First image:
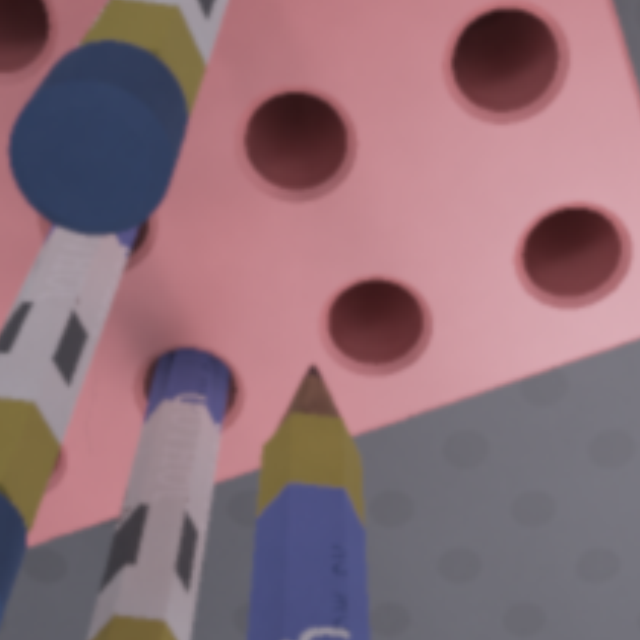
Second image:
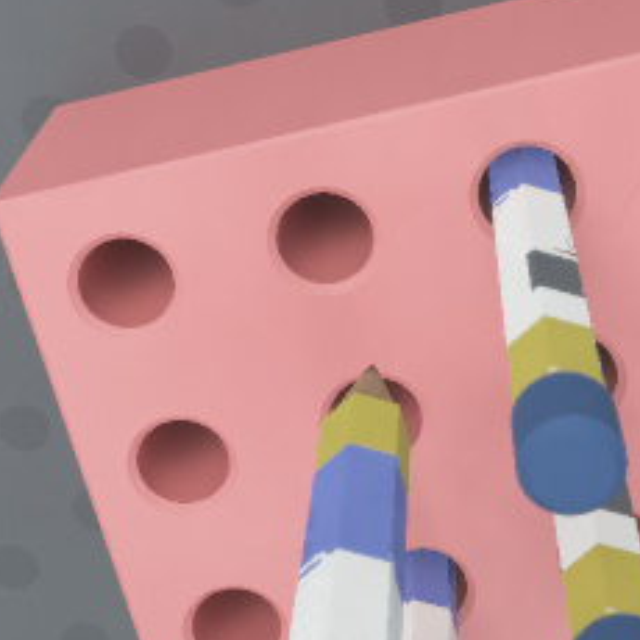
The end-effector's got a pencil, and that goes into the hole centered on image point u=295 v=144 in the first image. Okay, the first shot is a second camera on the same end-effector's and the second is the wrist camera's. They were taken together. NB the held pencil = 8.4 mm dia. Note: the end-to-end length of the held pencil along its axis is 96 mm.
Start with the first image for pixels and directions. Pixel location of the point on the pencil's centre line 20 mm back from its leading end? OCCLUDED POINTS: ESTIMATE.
(311, 492)
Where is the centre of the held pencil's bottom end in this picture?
(313, 368)
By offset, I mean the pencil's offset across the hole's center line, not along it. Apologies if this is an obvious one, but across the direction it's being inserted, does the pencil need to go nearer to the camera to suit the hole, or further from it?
nearer
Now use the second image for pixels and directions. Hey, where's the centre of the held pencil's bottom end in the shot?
(371, 368)
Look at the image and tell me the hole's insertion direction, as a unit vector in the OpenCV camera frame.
[-0.01, -0.34, 0.94]
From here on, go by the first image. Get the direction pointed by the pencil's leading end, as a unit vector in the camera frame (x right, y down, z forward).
[-0.01, -0.47, 0.88]
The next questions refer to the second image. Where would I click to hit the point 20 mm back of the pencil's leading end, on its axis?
(363, 463)
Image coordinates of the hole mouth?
(375, 424)
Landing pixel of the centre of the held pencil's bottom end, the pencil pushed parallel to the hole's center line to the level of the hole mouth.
(376, 295)
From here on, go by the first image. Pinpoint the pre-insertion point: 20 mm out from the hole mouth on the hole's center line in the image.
(288, 222)
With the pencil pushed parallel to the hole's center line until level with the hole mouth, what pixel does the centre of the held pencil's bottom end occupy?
(316, 281)
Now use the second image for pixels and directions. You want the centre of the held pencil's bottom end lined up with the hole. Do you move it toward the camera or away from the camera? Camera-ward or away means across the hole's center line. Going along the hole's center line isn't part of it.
Away
